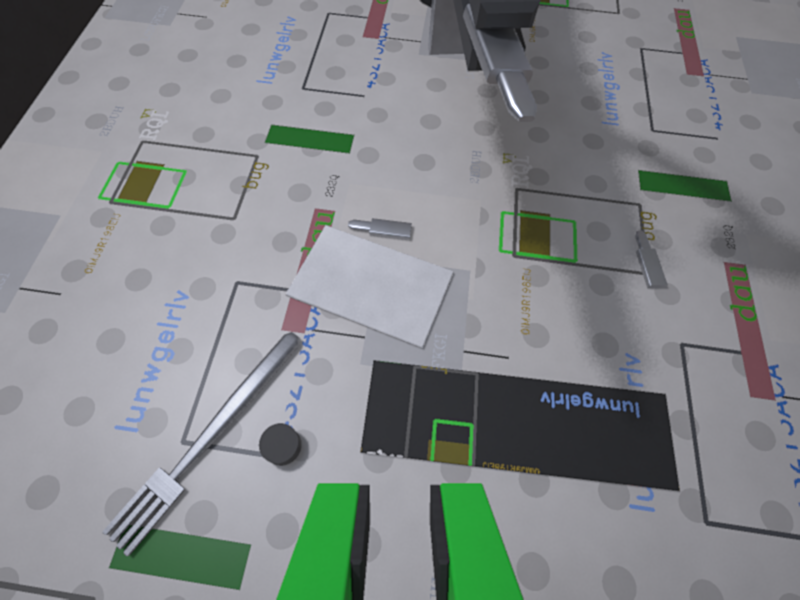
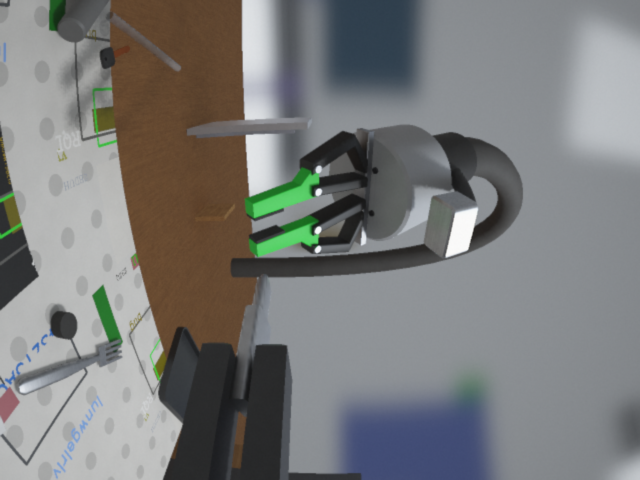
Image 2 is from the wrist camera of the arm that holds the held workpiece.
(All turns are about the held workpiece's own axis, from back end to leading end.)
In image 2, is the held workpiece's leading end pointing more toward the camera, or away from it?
away
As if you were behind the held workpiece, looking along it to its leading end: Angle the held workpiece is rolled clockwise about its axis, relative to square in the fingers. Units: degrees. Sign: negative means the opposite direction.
-8.6
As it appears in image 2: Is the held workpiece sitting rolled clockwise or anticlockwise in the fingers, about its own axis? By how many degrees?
anticlockwise, 8.6°
